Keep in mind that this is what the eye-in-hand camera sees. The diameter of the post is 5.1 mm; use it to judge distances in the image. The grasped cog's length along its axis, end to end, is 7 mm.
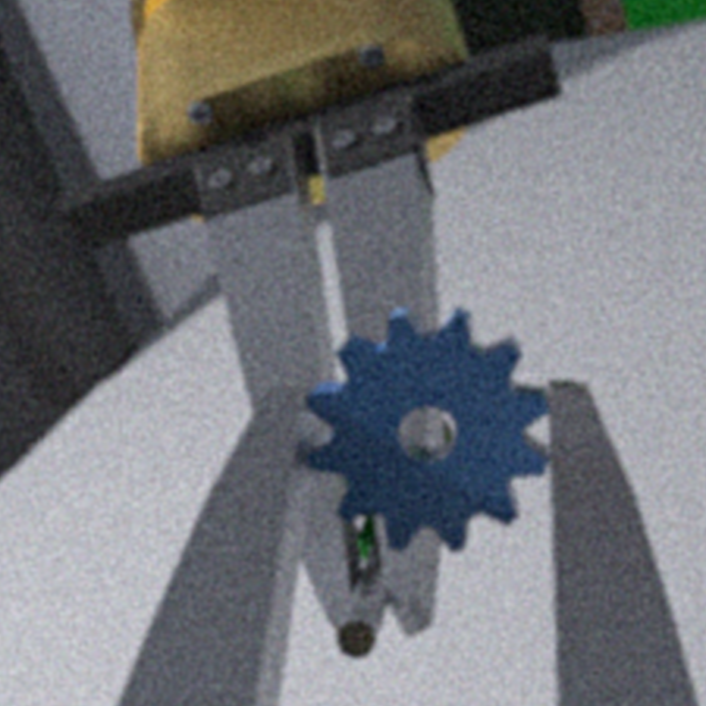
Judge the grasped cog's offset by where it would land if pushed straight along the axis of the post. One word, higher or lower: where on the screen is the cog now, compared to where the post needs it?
higher
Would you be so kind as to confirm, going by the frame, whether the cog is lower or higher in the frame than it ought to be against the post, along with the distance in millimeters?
Higher, 32.4 mm
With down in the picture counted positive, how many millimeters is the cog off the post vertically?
-32.4 mm
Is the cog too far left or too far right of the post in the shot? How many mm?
Right, 11.4 mm
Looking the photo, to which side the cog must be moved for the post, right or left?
Left
